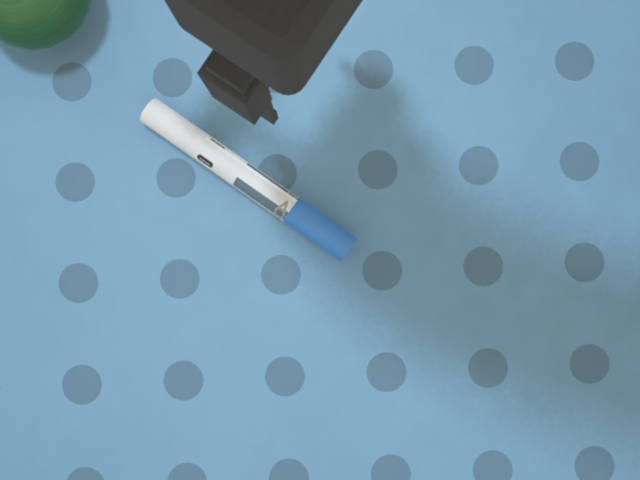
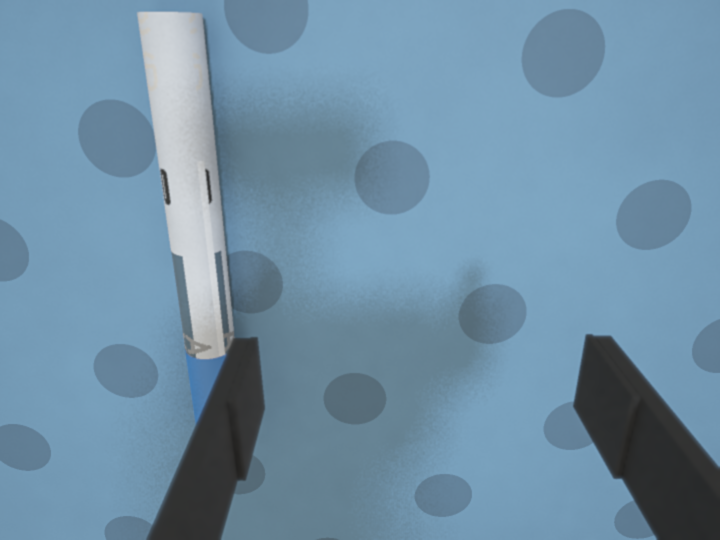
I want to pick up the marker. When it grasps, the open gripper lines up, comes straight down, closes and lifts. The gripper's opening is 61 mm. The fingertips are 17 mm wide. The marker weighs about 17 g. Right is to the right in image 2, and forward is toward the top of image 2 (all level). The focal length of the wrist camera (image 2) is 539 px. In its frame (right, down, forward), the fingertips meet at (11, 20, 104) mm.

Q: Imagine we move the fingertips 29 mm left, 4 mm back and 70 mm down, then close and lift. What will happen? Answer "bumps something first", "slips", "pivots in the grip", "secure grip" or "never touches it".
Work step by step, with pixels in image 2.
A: Open fingertips: (210, 254) and (403, 252)
Their height above the table: 4 mm
Way in: a finger hits the marker at (189, 244).
Answer: bumps something first

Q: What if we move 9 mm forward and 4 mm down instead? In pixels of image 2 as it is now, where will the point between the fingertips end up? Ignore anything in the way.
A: (419, 321)

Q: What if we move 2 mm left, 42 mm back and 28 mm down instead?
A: (394, 444)

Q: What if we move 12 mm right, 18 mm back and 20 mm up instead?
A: (494, 523)

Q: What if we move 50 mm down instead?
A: (402, 268)
